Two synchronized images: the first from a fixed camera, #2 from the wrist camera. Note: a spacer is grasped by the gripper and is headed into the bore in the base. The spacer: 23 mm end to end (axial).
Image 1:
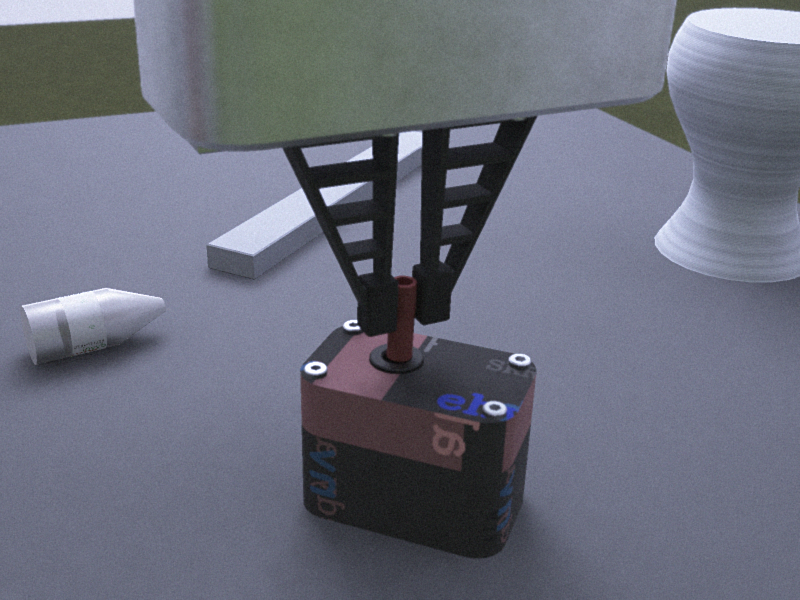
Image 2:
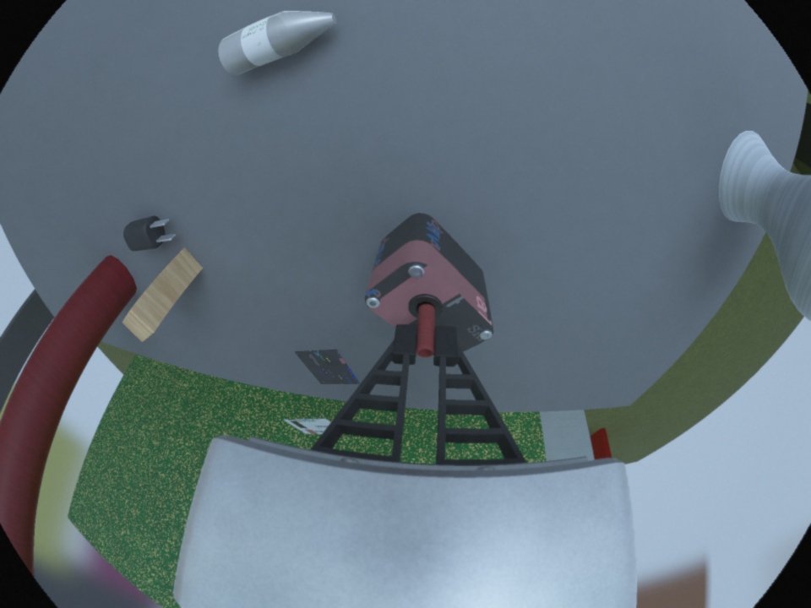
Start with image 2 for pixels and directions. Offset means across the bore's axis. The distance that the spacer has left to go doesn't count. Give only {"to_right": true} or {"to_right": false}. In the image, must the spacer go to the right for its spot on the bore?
{"to_right": false}
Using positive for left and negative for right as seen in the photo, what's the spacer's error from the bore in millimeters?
-1 mm
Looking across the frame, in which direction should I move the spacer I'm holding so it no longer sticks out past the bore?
To the left.
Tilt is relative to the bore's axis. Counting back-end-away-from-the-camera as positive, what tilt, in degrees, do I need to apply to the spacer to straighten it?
-2 degrees
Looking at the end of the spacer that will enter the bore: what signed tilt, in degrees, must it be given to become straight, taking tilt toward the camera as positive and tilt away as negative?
-2°
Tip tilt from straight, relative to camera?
2° toward the camera.
